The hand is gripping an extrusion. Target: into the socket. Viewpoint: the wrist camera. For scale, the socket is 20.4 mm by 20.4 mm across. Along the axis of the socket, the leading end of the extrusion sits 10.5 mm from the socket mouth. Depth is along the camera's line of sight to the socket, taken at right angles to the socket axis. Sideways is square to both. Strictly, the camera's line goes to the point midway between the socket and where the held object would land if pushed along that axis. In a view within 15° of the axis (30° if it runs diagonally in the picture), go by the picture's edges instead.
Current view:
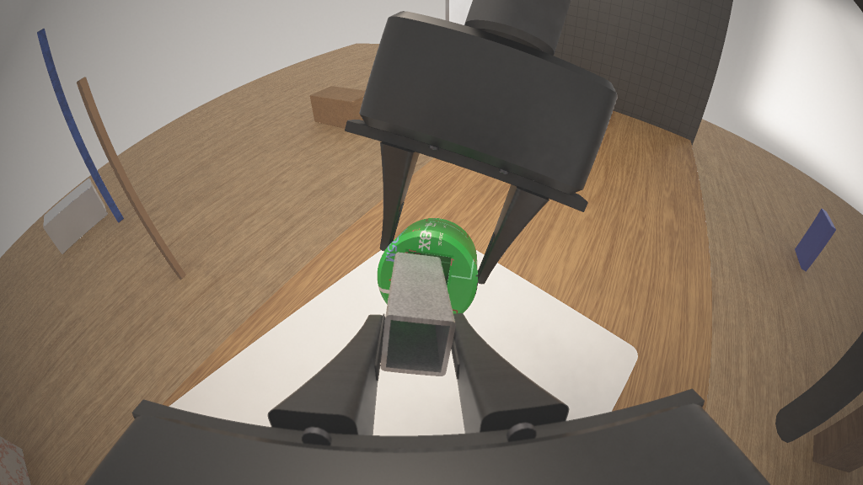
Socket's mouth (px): (426, 275)
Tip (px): (415, 275)
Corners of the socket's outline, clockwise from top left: (407, 251), (451, 258), (445, 298), (403, 291)
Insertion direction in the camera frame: [0.12, -0.23, 0.97]
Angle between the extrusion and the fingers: 0.0°
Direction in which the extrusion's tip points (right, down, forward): [-0.05, -0.27, 0.96]
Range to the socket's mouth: 16.1 cm
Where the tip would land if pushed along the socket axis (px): (419, 268)
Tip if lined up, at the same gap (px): (423, 283)

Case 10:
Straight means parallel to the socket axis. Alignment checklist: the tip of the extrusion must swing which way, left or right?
right

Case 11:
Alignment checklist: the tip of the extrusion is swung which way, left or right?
left

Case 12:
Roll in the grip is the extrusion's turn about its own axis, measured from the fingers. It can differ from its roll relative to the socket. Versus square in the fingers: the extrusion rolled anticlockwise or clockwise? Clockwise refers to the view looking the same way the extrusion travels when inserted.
Clockwise

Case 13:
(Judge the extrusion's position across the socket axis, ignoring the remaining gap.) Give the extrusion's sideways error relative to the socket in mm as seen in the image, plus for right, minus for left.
-4.7 mm

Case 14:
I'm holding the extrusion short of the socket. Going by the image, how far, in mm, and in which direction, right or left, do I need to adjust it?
4.7 mm, right

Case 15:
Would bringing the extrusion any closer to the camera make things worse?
Yes

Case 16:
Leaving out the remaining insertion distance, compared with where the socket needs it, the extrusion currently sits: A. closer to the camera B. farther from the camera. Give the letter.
A
